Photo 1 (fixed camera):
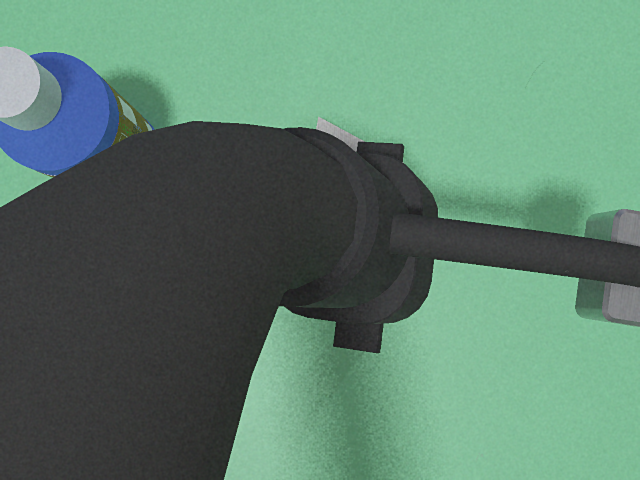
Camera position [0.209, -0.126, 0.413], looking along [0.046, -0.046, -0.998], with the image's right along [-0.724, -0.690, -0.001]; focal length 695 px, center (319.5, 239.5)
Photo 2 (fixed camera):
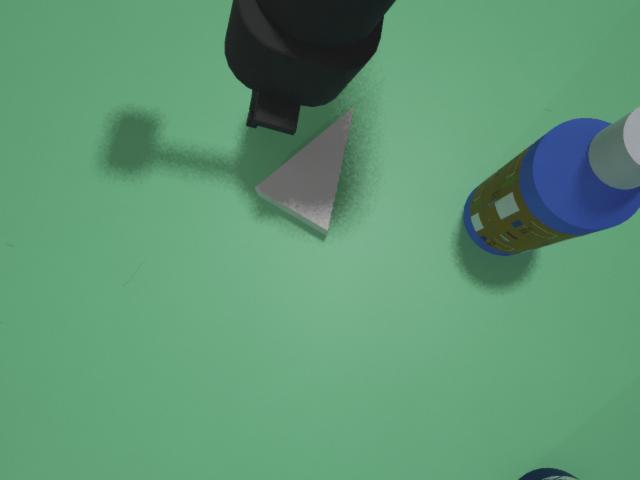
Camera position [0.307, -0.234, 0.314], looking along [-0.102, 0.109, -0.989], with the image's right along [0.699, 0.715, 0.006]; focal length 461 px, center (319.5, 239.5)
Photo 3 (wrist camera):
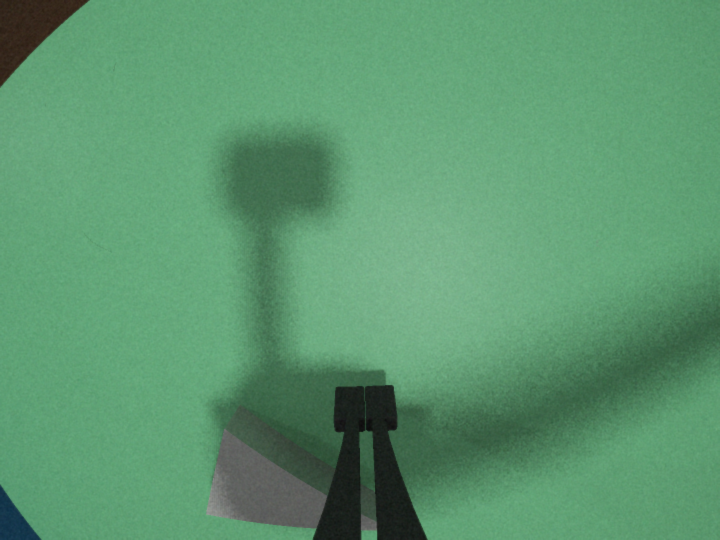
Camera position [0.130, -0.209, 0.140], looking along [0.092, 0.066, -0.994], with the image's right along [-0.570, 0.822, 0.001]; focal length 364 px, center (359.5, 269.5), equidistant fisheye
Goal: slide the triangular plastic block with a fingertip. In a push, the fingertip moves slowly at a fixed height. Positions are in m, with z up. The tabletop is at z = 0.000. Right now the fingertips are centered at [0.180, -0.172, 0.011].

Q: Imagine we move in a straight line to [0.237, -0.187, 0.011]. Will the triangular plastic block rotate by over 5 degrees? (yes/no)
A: yes

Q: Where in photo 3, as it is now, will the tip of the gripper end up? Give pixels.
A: [260, 464]

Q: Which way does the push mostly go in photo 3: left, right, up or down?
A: left

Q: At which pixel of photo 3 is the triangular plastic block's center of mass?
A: [278, 483]

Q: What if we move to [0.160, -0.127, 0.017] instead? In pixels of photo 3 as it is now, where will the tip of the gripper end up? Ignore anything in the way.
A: [486, 412]

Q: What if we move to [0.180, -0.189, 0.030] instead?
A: [323, 389]

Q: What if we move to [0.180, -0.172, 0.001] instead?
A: [363, 381]

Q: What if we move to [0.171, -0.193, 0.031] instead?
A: [327, 365]

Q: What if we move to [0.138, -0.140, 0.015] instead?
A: [497, 350]
